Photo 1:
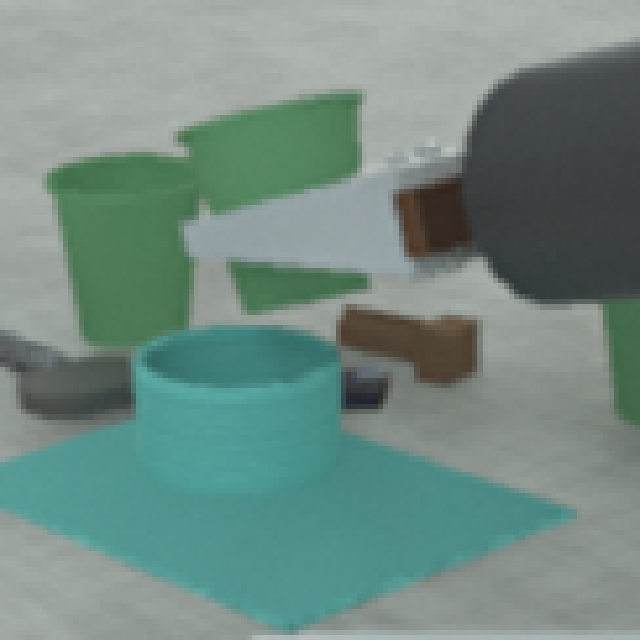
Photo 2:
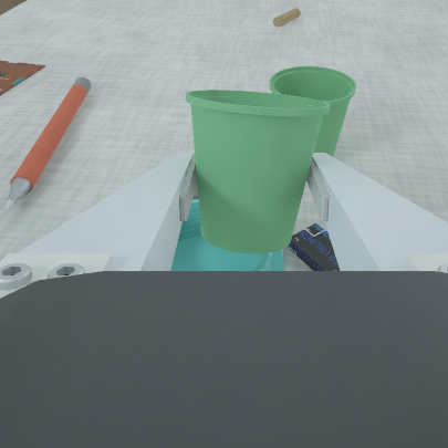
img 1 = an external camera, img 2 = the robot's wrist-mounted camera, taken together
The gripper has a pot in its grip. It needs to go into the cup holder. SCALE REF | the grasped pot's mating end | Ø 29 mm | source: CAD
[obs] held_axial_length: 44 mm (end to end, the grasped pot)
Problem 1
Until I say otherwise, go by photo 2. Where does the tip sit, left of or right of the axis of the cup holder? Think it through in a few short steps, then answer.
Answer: Tip at (246, 234), cup holder at (205, 239)
Gap along the axis ≈ 11.2 mm
Pushed straight in, it lands at (246, 258)
Its miss has a component of 39.7 px right
Scale that way ≈ 2.92 px/mm
Offset = 39.7 / 2.92 = 13.6 mm
Answer: right

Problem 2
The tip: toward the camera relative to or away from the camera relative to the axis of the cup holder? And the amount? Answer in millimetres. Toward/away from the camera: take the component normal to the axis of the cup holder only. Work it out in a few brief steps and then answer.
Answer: Photo 2: tip at (246, 234), cup holder at (205, 239)
Photo 1: tip at (308, 302), cup holder at (236, 355)
Let g be the gap along the axis, d the offset away from photo 2's camera, and s the offset to the right in photo 2
s ≈ 13.6 mm
In photo 2 it looks 0.8 mm out along the axis: 0.72 g + 0.69 d - 0.04 s = 0.8
In photo 1 it looks 16.6 mm across the axis (right is positive): -0.71 d + 0.71 s = 16.6
Solving: g = 11.2 mm, d = -9.8 mm
Answer: toward, 9.8 mm

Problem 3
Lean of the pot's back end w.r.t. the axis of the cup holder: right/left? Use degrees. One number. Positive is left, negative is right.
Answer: -6

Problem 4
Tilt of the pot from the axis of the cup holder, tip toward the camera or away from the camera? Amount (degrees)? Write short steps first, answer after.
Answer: If it were straight, the pot would be seen about 47° from end-on
It's seen about 67° from end-on
Its back end leans 67 - 47 = 20° away from the camera, so its tip points toward the camera
Answer: toward, 20°

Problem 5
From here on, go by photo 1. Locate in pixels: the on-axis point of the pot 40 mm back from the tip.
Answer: (271, 130)

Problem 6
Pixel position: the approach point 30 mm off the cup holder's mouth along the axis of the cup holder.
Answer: (232, 229)

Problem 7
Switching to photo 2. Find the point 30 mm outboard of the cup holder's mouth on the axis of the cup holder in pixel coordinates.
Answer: (201, 170)

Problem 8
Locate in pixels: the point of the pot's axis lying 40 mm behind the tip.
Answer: (256, 111)

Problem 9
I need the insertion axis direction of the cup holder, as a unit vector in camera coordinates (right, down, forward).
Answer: [0.00, 0.84, 0.54]

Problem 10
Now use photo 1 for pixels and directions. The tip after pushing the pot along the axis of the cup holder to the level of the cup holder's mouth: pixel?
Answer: (309, 349)

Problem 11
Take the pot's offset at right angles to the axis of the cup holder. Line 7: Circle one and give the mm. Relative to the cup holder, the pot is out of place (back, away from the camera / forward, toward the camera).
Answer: Back, away from the camera, 2.9 mm

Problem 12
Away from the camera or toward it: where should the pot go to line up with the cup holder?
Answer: Toward it
